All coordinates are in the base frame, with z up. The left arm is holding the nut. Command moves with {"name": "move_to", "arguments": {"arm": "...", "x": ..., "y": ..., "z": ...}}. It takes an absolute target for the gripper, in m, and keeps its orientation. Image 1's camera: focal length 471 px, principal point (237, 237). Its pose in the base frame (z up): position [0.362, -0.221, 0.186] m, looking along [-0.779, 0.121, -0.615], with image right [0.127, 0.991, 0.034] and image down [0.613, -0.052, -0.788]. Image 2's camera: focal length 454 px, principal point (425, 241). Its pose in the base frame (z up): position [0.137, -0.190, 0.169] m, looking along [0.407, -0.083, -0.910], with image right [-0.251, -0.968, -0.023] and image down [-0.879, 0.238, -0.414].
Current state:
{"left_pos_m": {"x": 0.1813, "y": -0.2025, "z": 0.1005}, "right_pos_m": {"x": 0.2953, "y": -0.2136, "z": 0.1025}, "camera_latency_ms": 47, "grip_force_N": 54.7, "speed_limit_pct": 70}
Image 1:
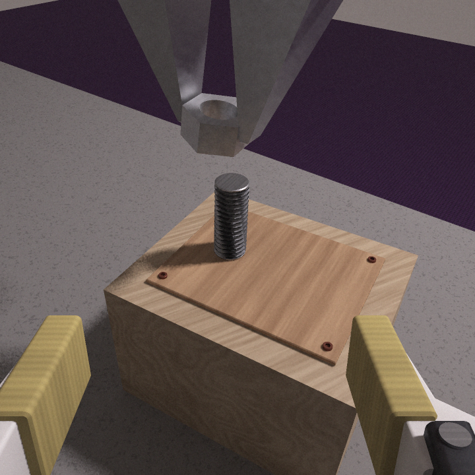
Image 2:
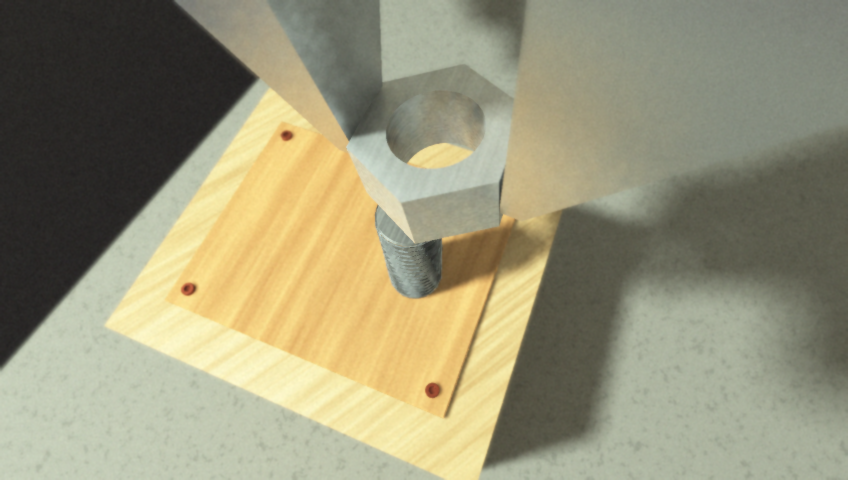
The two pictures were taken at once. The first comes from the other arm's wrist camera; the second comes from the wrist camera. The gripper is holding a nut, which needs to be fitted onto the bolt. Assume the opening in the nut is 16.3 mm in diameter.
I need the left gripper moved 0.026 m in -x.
{"name": "move_to", "arguments": {"arm": "left", "x": 0.1553, "y": -0.2025, "z": 0.1005}}
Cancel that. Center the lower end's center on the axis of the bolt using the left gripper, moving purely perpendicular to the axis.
{"name": "move_to", "arguments": {"arm": "left", "x": 0.1852, "y": -0.1954, "z": 0.1005}}
